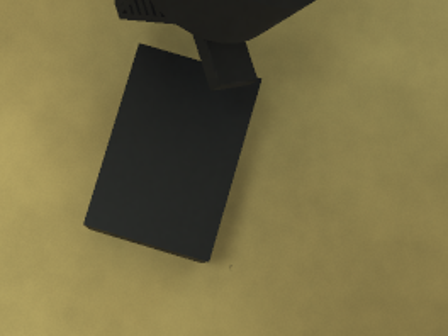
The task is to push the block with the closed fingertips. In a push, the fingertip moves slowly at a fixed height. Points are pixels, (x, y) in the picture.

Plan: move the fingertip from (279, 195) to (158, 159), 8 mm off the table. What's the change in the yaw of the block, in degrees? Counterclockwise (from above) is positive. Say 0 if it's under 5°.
0
